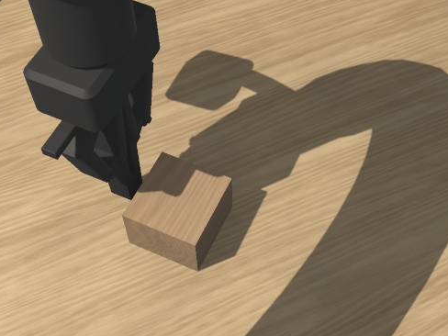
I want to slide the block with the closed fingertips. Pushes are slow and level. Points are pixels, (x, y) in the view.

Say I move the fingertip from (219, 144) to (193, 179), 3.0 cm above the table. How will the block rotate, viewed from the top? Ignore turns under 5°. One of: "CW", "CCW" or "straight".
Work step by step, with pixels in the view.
In the view, it goes mostly down.
The center of mass is at (179, 211). Projected to the push's height, it's at (178, 200).
The push's line passes through the center of mass.
Pushing down, through the center of mass, slides it with almost no turn.
Answer: straight
